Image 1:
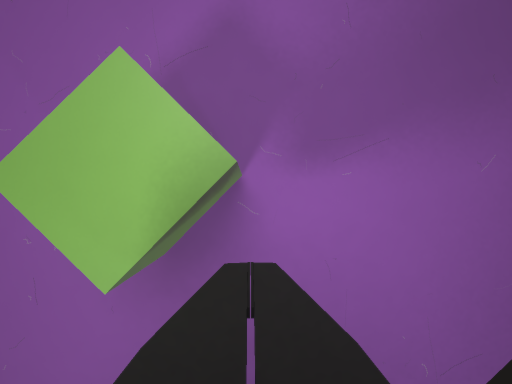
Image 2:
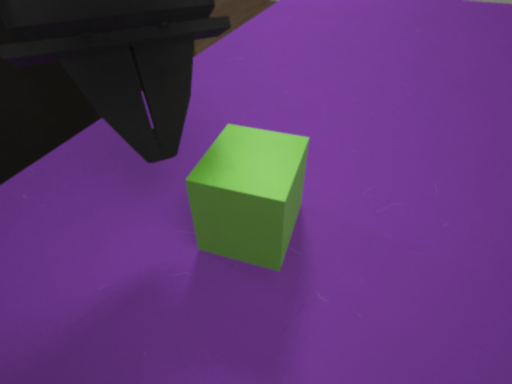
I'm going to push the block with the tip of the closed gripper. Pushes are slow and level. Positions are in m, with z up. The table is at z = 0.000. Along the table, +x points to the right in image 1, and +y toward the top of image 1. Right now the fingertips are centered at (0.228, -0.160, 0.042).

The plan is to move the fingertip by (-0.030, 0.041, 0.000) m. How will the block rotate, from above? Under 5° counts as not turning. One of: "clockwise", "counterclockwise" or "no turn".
counterclockwise

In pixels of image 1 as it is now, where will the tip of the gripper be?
(155, 137)

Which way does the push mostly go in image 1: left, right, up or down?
up

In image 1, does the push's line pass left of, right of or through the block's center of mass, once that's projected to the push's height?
Right of it

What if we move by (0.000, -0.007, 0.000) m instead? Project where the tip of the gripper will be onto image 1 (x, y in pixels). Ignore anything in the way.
(250, 290)

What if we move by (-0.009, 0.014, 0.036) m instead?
(203, 243)

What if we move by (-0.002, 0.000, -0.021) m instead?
(244, 252)

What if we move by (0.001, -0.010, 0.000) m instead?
(253, 300)

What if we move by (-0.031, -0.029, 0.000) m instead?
(150, 360)

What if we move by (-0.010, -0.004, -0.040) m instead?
(229, 252)
